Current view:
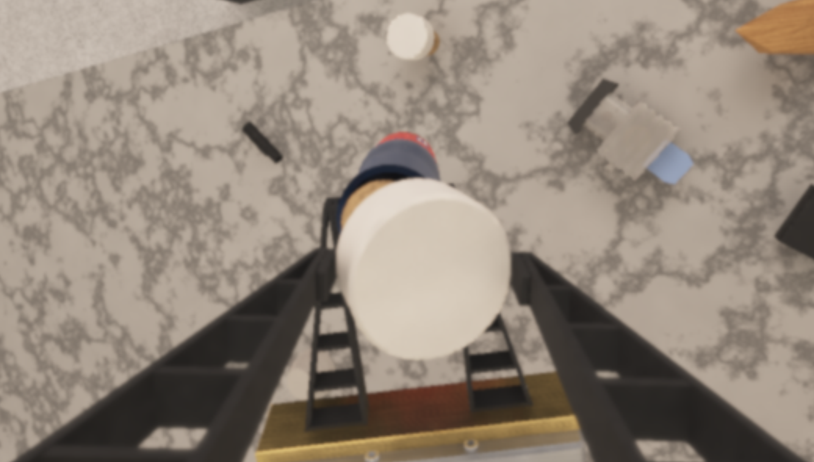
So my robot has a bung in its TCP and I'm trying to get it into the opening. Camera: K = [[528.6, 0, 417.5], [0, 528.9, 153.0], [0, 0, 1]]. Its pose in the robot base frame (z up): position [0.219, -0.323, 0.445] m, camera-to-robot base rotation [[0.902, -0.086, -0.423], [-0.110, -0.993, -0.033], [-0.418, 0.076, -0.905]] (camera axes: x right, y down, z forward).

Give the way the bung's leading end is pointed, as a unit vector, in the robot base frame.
[-0.67, 0.17, -0.72]
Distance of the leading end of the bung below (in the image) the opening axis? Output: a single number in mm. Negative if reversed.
-0.5
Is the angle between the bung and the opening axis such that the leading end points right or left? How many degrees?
left, 19 deg
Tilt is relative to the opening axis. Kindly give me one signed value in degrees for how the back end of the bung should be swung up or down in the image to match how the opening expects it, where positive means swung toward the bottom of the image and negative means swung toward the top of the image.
-5°
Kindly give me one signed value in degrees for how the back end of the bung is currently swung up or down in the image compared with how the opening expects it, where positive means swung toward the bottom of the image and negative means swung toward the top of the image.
+5°
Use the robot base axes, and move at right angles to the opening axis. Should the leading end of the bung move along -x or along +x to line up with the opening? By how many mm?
+x, 1.8 mm
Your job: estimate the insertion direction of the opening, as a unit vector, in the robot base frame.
[-0.41, 0.06, -0.91]
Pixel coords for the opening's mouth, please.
(390, 217)
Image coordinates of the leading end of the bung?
(381, 220)
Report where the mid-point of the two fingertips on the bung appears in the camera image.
(423, 263)
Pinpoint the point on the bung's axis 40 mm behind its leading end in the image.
(428, 271)
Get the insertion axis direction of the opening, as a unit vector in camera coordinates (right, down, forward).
[0.00, -0.09, 1.00]
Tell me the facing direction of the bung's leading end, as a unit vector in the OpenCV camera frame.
[-0.32, -0.17, 0.93]
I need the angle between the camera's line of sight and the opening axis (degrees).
12 deg
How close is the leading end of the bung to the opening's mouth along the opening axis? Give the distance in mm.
Hard to tell from nearly end-on: probably 0 to 17 mm. A side view would settle it.
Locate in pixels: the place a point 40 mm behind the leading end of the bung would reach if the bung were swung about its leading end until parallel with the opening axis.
(369, 260)
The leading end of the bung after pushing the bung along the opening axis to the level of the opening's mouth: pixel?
(383, 215)
